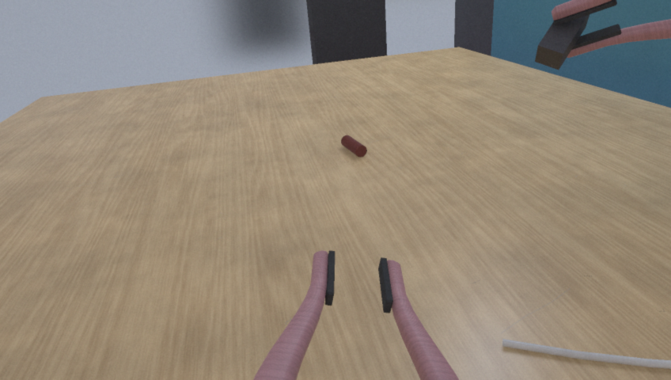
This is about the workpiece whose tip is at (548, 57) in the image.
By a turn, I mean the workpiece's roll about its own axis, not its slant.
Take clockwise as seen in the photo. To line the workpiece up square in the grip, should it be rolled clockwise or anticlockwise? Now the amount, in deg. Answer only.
Anticlockwise, 22°
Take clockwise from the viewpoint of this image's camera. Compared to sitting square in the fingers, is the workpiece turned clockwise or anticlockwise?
Clockwise
